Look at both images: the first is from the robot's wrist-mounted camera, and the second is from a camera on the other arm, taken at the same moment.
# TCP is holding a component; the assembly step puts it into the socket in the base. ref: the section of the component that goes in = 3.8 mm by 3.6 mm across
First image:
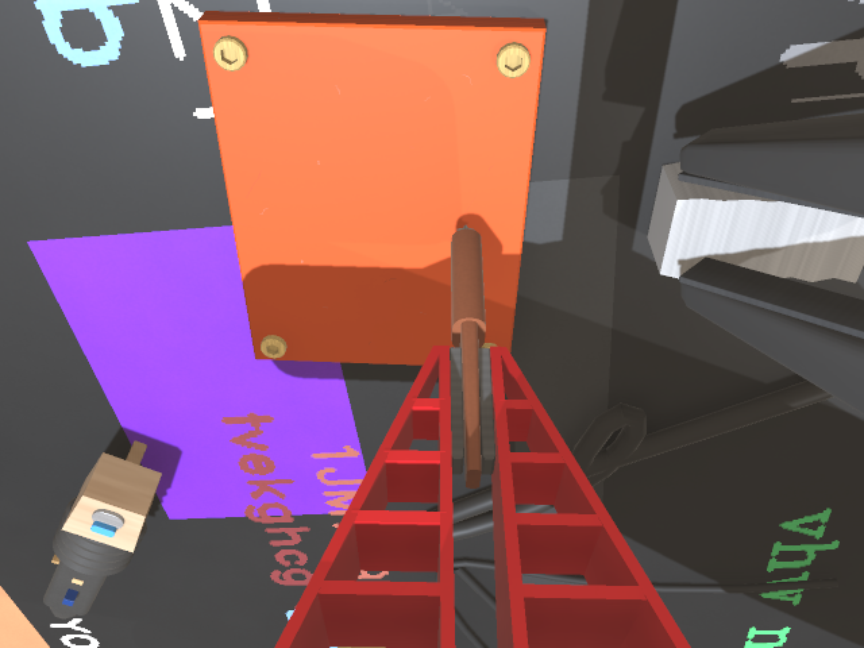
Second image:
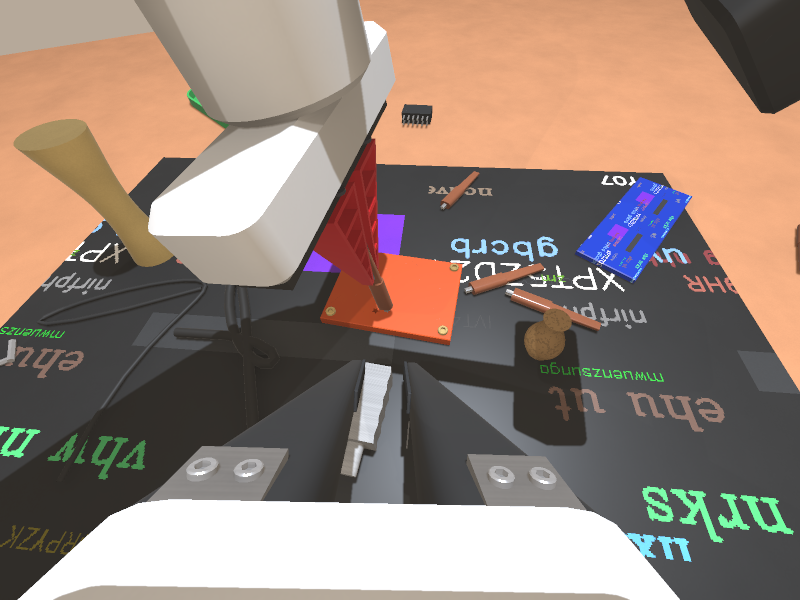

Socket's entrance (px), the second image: [375, 310]
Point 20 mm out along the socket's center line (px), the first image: [466, 313]
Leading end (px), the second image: [387, 310]

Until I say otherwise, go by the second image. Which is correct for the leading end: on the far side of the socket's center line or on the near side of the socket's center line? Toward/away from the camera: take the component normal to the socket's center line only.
Near side

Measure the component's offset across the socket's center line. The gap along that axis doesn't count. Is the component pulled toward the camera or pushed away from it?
pulled
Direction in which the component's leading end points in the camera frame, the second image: [0.18, 0.58, 0.80]
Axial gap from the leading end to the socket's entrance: 0.2 cm
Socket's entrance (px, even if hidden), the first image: [466, 256]

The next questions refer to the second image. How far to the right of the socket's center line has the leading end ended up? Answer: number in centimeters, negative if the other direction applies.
+0.7

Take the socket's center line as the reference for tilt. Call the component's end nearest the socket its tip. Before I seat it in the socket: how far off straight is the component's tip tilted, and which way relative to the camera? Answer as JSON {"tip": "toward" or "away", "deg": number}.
{"tip": "toward", "deg": 2.0}

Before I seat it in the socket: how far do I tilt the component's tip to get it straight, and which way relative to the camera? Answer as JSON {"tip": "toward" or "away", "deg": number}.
{"tip": "away", "deg": 2.0}
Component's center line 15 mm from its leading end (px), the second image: [381, 296]
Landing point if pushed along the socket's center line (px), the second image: [387, 311]
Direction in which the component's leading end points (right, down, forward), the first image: [0.02, -0.75, 0.66]
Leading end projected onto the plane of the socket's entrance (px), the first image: [465, 226]
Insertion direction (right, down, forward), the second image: [0.02, 0.58, 0.81]

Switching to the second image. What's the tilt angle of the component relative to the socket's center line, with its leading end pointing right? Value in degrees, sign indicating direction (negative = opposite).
+9.2

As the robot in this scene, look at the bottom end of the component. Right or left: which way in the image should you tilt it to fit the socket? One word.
left
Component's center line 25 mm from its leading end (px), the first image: [468, 318]
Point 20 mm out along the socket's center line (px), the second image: [372, 291]
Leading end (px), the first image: [465, 230]

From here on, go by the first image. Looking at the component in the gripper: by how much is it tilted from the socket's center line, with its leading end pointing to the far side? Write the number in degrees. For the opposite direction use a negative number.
-9.3

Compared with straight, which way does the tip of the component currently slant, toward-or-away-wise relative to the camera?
Toward the camera

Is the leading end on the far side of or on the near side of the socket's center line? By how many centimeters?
Near side, 0.8 cm
